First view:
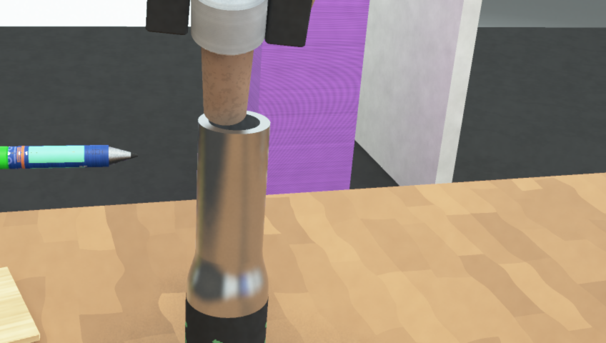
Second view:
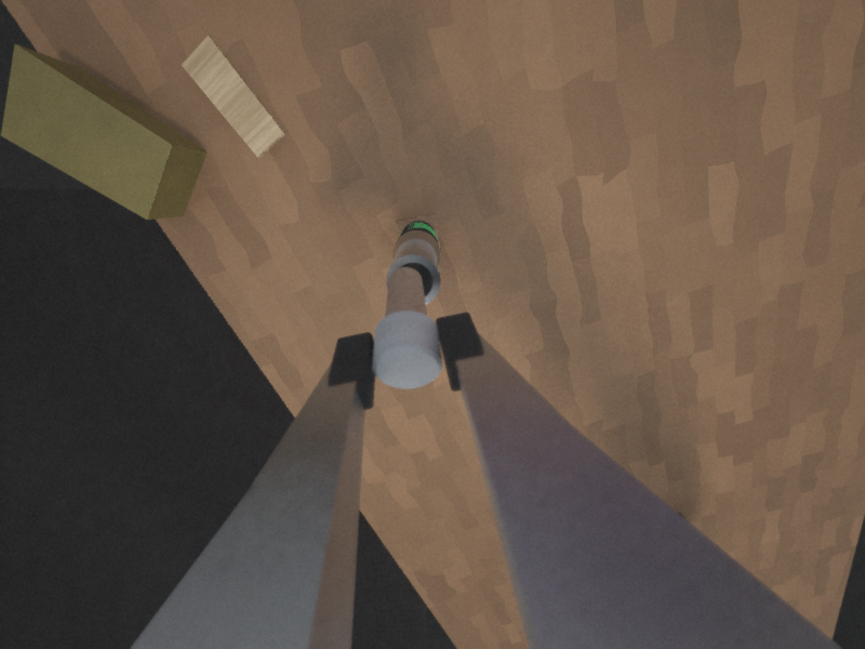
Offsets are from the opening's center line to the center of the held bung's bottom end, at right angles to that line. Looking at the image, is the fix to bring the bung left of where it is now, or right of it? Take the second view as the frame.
The fix is to bring it right.

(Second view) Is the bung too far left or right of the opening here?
left

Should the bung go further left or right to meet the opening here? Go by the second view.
right

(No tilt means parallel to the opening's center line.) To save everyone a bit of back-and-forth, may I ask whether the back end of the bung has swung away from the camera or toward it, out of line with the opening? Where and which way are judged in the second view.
Away

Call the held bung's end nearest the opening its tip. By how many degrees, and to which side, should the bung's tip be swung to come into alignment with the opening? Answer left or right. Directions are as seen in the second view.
7 degrees, right
